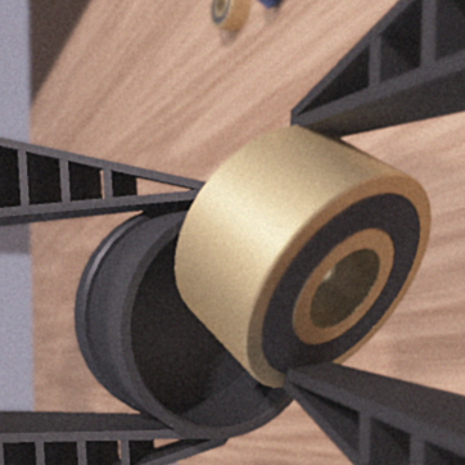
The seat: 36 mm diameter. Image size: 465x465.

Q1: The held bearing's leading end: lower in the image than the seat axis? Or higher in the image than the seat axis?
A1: higher
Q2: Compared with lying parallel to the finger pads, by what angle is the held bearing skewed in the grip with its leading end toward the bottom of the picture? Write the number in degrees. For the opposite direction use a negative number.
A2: -29
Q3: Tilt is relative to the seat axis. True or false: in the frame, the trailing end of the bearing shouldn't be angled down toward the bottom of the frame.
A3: True
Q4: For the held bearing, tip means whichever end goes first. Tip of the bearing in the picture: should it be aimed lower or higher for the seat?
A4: lower
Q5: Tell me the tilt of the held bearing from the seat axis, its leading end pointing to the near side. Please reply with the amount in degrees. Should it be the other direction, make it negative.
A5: 16
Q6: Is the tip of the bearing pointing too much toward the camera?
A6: Yes
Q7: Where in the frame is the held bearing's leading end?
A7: [270, 231]
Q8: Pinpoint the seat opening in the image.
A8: [232, 322]
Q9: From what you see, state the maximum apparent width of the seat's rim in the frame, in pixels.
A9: 211
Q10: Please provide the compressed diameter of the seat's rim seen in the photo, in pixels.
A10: 180
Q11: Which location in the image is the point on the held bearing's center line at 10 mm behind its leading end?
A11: [313, 263]
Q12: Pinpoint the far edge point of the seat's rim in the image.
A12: [315, 327]
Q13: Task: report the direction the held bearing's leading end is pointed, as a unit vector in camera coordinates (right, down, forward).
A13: [-0.58, -0.51, 0.64]
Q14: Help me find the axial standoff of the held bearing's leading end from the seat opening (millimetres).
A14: 9.5
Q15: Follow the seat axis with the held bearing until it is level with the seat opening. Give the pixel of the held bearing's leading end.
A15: [240, 232]
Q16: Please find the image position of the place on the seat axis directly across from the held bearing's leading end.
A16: [262, 330]
